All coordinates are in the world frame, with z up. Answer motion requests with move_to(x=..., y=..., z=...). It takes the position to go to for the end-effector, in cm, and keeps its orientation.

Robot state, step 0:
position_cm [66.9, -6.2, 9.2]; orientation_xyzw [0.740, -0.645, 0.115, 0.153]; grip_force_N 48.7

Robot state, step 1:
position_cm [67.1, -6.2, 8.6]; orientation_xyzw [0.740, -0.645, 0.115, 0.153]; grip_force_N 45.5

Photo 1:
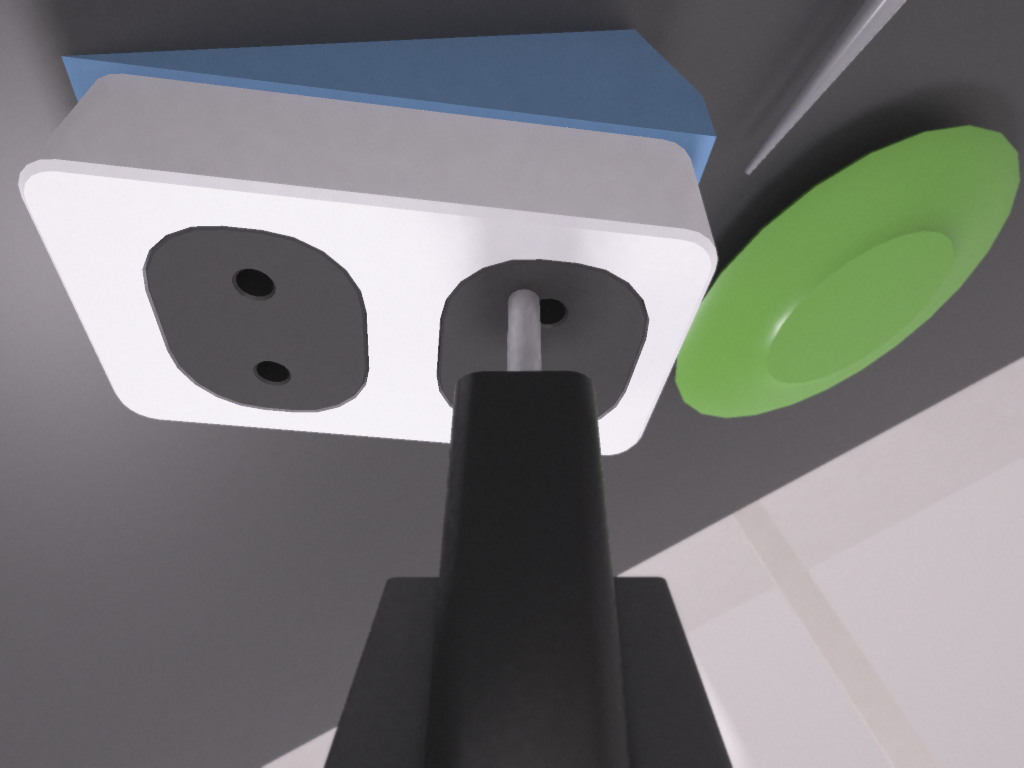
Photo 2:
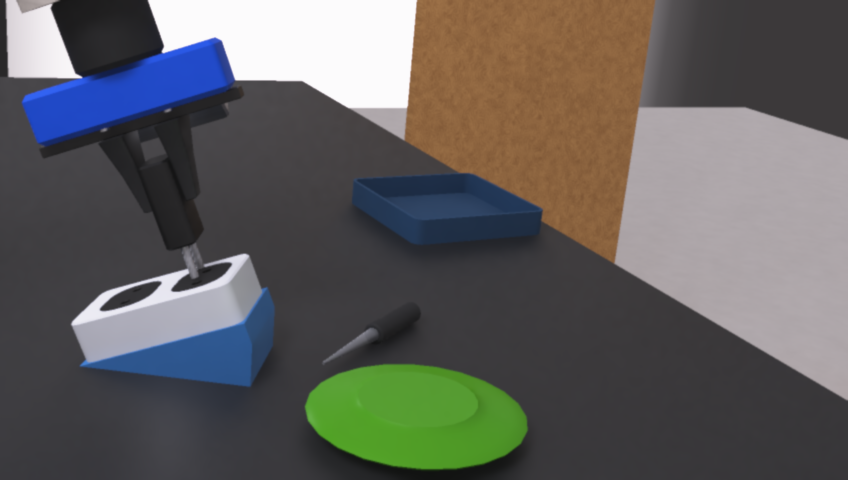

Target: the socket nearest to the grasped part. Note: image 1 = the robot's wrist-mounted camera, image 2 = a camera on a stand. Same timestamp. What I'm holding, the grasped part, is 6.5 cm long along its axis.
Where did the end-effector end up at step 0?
[66.9, -6.2, 9.2]
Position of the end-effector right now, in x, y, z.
[67.1, -6.2, 8.6]
